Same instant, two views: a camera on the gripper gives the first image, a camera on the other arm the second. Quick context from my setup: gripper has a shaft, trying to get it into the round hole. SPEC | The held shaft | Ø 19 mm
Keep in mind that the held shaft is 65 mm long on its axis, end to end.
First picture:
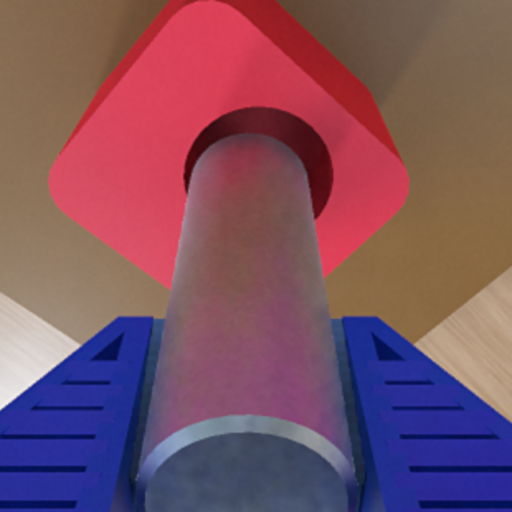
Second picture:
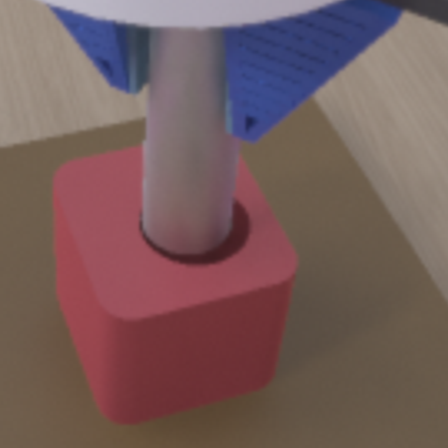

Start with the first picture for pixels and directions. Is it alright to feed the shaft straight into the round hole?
Yes. It's lined up and straight, so push it straight in.
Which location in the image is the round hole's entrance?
[258, 179]
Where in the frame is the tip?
[249, 187]
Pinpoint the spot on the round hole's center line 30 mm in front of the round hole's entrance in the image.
[260, 276]
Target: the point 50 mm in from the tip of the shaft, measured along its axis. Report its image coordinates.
[247, 390]
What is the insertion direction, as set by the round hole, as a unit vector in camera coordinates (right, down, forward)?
[0.01, -0.51, 0.86]
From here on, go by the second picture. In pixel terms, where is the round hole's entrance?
[194, 223]
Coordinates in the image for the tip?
[185, 223]
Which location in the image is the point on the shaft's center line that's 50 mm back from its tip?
[201, 36]
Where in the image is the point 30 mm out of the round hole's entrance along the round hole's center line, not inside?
[204, 117]
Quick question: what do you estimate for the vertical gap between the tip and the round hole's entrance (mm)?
0 mm
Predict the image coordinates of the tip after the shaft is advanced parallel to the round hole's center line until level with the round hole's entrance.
[185, 224]
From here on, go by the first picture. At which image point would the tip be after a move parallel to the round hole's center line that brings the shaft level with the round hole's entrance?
[249, 186]
